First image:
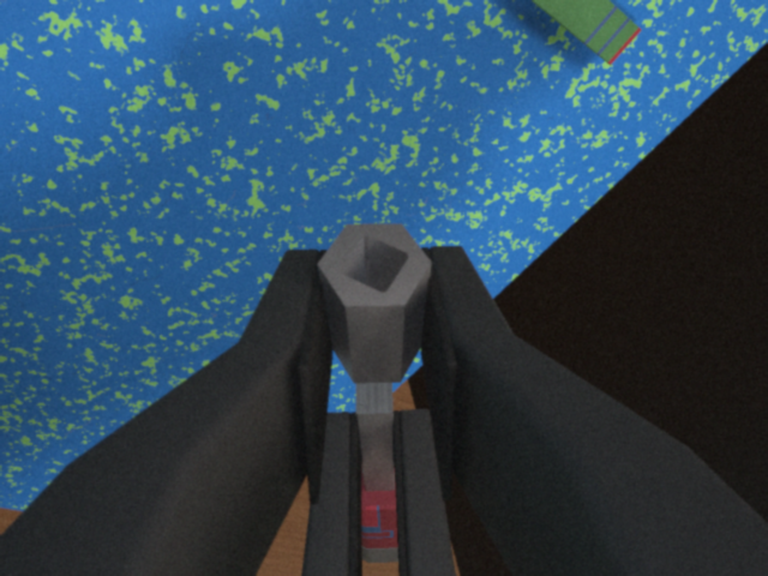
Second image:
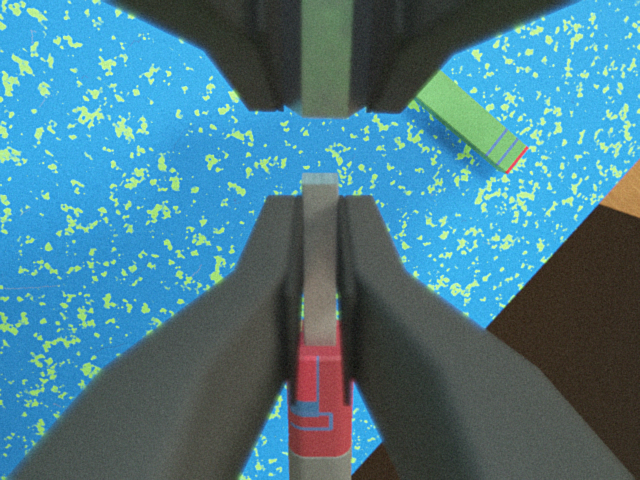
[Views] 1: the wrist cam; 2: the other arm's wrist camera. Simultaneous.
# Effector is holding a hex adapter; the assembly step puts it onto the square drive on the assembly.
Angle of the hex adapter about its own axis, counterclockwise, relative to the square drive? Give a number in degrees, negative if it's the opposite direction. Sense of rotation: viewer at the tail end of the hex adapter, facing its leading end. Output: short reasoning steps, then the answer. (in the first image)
Across its leading end, its midline runs from [342, 330] to [411, 364]
Matched to the square drive, that would run from [337, 348] to [416, 346]
So it's rolled about 31° clockwise
Answer: -31

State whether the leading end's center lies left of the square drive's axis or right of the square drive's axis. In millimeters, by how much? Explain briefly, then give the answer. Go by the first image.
Leading end at [376, 347], square drive at [374, 397]
Gap along the axis ≈ 12.1 mm
Pushed straight on, it lands at [378, 386]
Its miss has a component of 5.3 px right
Scale that way ≈ 5.8 px/mm
Offset = 5.3 / 5.8 = 0.9 mm
Answer: Right, 0.9 mm

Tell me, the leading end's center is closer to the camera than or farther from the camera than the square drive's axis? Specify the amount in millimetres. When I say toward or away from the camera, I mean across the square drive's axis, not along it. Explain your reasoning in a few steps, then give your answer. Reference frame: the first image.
The first image: leading end at [376, 347], square drive at [374, 397]
The second image: leading end at [324, 106], square drive at [320, 178]
Let g be the gap along the axis, d the offset away from the first image's camera, and s the offset to the right in the first image
s ≈ 0.9 mm
In the first image it looks 7.8 mm out along the axis: 0.49 g + 0.87 d - 0.01 s = 7.8
In the second image it looks 12.1 mm out along the axis: 0.95 g + 0.31 d + 0.01 s = 12.1
Solving: g = 12.0 mm, d = 2.2 mm
Answer: Farther, 2.2 mm

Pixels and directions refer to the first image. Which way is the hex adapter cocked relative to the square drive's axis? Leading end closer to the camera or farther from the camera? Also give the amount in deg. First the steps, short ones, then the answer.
Leading end at [376, 347]
20 mm back along its center line: [375, 278]
If it were straight, that would be at [372, 263]
The difference has a component of 15.1 px closer to the camera
At about 5.68 px/mm, that's 15.1 / 5.68 = 2.7 mm
Its tail end leans asin(2.7 / 20) = 8° that way, so its leading end points farther from the camera
Answer: Farther, 8°

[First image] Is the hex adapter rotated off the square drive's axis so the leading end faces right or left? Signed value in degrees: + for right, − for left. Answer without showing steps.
-1

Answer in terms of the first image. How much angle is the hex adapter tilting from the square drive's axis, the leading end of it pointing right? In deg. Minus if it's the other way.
-1
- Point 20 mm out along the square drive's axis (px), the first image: [369, 328]
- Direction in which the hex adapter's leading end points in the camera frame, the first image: [0.00, 0.53, 0.85]
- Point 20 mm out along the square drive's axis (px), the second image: [320, 58]
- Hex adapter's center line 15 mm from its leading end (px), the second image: [327, 11]
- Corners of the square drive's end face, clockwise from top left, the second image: [302, 172], [337, 172], [338, 184], [301, 184]
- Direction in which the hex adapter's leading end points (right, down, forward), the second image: [-0.02, 0.84, 0.54]
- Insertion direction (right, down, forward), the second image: [0.00, 0.91, 0.42]
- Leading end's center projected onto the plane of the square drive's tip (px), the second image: [324, 174]
